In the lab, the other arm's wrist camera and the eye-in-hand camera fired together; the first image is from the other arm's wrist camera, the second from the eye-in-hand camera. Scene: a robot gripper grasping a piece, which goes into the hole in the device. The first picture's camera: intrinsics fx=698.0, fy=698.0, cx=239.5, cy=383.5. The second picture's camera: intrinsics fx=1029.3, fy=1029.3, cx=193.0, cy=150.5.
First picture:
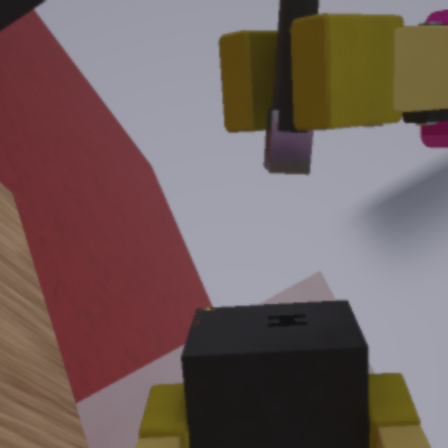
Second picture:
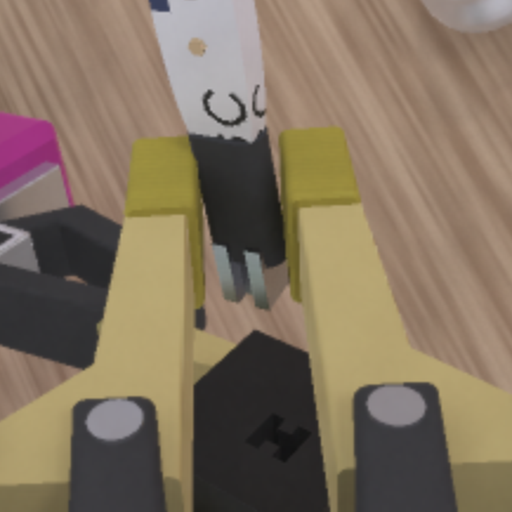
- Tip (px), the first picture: [285, 171]
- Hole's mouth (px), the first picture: [287, 320]
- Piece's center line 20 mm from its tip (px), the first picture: [296, 36]
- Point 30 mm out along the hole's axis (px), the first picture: [279, 145]
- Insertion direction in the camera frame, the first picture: [0.06, 0.93, 0.37]
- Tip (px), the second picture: [258, 289]
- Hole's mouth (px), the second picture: [278, 437]
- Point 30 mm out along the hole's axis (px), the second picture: [270, 264]
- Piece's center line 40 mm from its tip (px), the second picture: [203, 13]
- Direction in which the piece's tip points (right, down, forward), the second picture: [0.18, 0.82, 0.54]
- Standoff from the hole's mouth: 26.0 mm
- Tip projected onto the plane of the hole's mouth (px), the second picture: [266, 436]
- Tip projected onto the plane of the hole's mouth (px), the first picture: [291, 322]
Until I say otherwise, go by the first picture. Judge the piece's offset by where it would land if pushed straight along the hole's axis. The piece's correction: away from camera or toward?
Away from the camera.
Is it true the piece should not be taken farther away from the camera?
No
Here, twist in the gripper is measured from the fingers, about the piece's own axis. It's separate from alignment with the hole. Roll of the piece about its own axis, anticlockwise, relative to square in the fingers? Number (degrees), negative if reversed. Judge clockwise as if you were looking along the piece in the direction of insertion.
-30
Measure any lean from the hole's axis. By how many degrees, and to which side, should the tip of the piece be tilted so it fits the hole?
7° to the right
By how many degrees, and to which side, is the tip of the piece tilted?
7° to the left
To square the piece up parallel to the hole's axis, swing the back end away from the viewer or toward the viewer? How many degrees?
Away, 3 deg
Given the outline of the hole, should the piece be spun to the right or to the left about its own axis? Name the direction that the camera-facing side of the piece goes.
Left
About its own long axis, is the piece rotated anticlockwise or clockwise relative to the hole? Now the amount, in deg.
Anticlockwise, 8 deg
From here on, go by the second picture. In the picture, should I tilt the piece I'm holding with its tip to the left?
Yes
